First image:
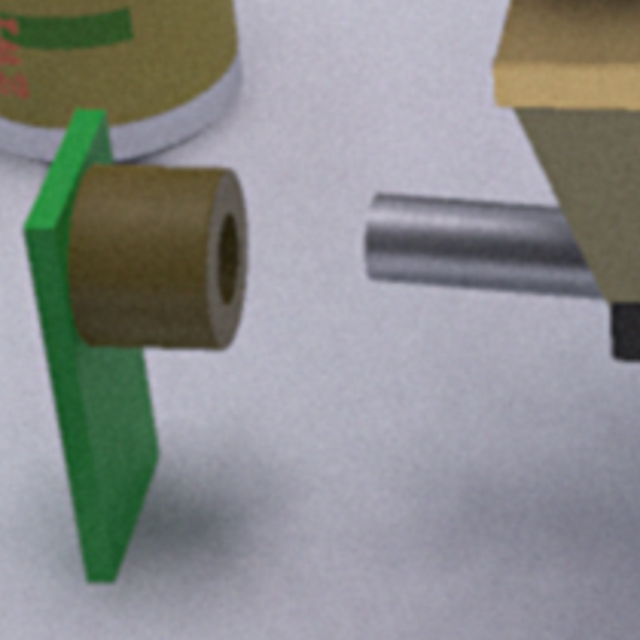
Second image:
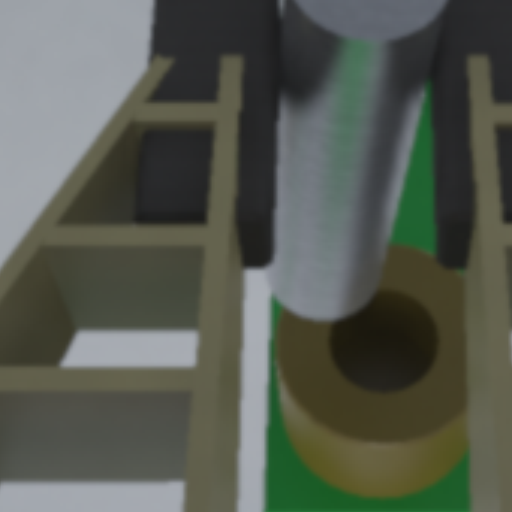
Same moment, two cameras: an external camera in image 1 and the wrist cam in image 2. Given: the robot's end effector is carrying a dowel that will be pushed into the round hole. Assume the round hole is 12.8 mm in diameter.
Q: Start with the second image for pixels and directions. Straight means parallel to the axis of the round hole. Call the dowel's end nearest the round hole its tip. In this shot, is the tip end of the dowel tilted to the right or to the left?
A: It's tilted to the left.
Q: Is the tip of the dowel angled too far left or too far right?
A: Too far left
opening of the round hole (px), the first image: (228, 259)
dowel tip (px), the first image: (376, 236)
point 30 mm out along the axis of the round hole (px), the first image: (444, 265)
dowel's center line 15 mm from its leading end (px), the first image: (482, 245)
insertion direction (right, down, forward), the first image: [-0.99, -0.03, 0.17]
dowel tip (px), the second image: (323, 264)
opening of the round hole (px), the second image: (383, 340)
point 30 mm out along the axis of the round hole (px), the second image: (389, 220)
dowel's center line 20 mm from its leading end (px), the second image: (337, 170)
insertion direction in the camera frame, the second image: [-0.02, 0.53, 0.85]
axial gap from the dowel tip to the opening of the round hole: 19 mm
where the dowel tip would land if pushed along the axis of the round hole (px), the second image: (326, 337)
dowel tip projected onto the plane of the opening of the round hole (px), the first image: (238, 233)
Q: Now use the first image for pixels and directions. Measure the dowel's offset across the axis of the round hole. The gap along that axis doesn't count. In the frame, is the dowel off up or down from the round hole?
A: up
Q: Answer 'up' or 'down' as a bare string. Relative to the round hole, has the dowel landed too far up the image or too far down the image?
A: up
